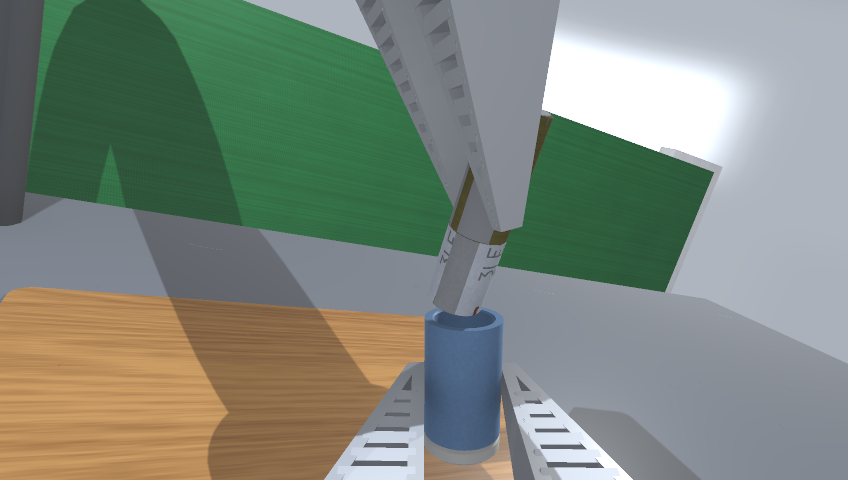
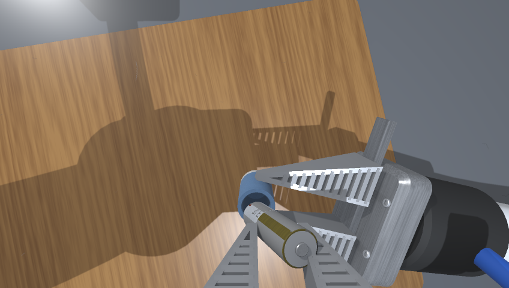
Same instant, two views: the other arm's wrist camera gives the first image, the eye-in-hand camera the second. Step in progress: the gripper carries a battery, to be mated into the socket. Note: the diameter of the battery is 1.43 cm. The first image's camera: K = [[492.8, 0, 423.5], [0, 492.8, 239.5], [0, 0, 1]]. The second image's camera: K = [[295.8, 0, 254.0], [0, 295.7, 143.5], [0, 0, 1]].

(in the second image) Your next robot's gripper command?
Tilt the battery's back end 18.3° left and 10.4° away from the camera, pivoting on its tip. Shift the battery 3 mm towards the camera. Then push it straight in.
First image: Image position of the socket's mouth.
(463, 317)
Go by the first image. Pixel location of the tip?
(453, 300)
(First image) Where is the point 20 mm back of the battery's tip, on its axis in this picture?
(478, 230)
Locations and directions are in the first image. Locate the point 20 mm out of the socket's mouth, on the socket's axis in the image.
(465, 240)
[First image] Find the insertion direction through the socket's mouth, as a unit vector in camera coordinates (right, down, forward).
[-0.01, 0.98, 0.17]
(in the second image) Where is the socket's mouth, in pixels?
(256, 206)
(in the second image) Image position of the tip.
(256, 215)
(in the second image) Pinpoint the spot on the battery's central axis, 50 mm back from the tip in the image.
(300, 249)
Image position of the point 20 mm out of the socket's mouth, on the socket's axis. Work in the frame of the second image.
(256, 224)
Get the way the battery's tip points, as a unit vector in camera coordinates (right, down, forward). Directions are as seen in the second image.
[-0.31, -0.01, 0.95]
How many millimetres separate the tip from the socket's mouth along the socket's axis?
5 mm
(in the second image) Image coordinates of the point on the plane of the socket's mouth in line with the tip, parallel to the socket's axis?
(256, 211)
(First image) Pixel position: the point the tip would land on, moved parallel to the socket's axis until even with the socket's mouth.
(453, 317)
